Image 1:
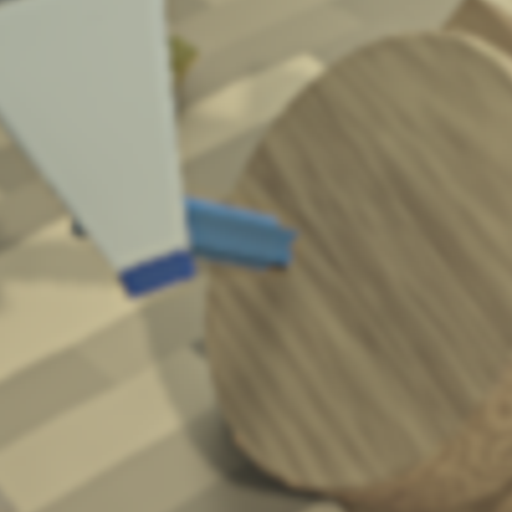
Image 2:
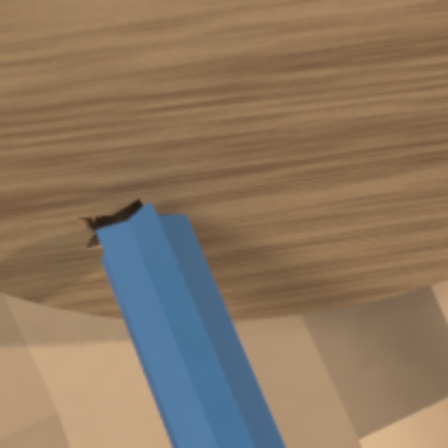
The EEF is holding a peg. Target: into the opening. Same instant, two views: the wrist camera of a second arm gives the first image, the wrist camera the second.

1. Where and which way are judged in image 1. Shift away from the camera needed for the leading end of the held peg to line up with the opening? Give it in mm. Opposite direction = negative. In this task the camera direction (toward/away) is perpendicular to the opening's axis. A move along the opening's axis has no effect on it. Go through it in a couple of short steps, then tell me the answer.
Image 1: tip at (278, 245), opening at (274, 252)
Image 2: tip at (136, 228), opening at (127, 228)
Let g be the gap along the axis, d the offset away from image 1's camera, and s the offset downward in image 1
s ≈ -1.5 mm
In image 1 it looks -0.1 mm out along the axis: 0.78 g + 0.63 d = -0.1
In image 2 it looks 1.0 mm across the axis (right is positive): -0.88 d + 0.48 s = 1.0
Solving: g = 1.5 mm, d = -2.0 mm
Answer: 2.0

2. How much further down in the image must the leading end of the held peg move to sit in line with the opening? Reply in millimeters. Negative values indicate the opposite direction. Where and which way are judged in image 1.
1.5

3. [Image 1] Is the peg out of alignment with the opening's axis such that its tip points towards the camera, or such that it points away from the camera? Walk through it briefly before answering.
If it were straight, the peg would be seen about 51° from end-on
It's seen about 37° from end-on
Its rear end leans 51 - 37 = 14° towards the camera, so its tip points away from the camera
Answer: Away

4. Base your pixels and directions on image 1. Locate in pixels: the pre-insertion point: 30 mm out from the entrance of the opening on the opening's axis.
(147, 204)

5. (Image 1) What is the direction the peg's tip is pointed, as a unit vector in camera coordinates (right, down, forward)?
[0.57, 0.02, 0.82]

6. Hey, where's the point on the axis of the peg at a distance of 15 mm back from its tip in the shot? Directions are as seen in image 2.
(187, 354)

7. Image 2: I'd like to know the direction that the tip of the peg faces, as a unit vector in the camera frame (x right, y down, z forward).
[-0.41, -0.71, 0.58]

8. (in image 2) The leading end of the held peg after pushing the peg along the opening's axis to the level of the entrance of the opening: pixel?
(135, 217)

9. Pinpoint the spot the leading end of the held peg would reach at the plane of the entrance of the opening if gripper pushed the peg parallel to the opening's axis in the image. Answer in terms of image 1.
(283, 247)

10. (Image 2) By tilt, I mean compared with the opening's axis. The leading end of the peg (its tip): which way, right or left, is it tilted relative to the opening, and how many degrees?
Left, 15°

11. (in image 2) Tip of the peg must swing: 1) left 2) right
2

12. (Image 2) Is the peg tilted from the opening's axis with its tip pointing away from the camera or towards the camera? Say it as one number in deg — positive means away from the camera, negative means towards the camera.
2
